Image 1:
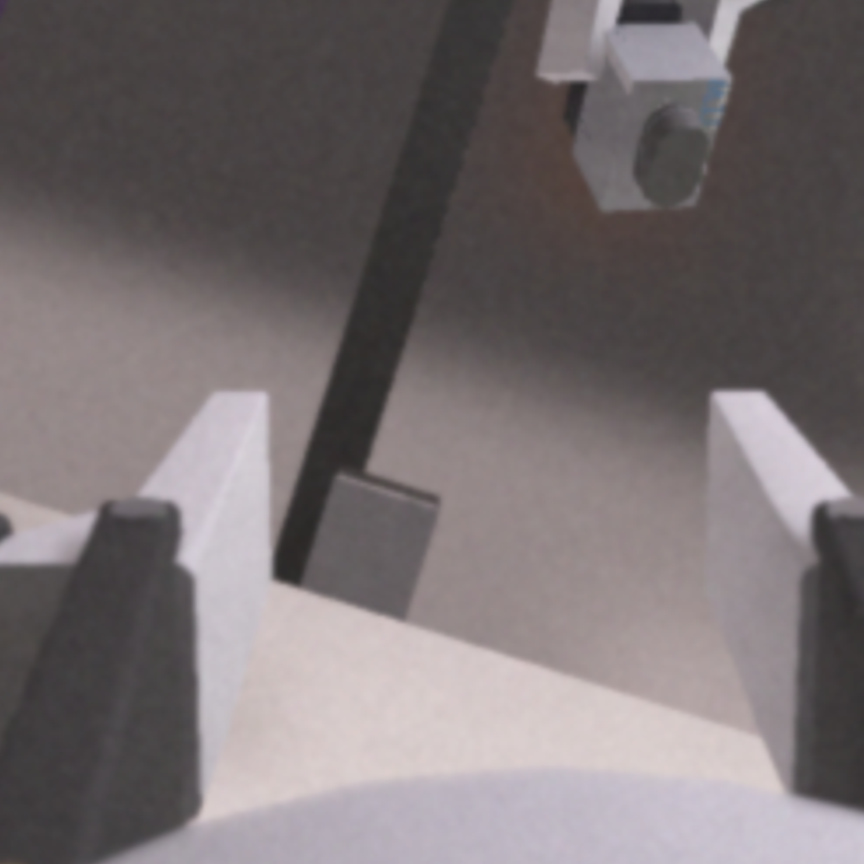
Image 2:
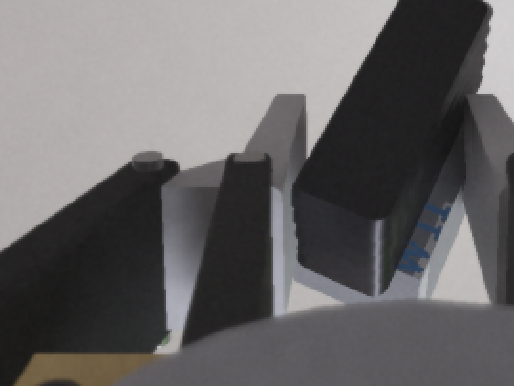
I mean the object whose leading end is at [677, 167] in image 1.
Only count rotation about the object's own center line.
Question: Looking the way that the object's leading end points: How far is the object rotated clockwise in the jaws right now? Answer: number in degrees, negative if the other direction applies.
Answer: 24
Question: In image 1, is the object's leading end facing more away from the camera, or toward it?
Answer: Toward
